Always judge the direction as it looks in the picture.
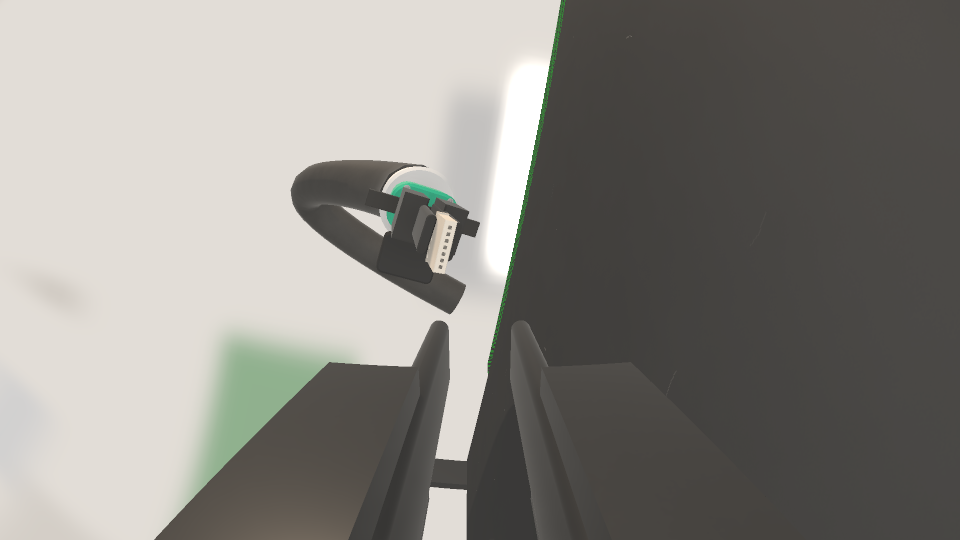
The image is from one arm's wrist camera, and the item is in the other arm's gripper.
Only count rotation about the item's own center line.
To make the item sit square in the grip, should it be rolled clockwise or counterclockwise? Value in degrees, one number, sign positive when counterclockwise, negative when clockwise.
-5
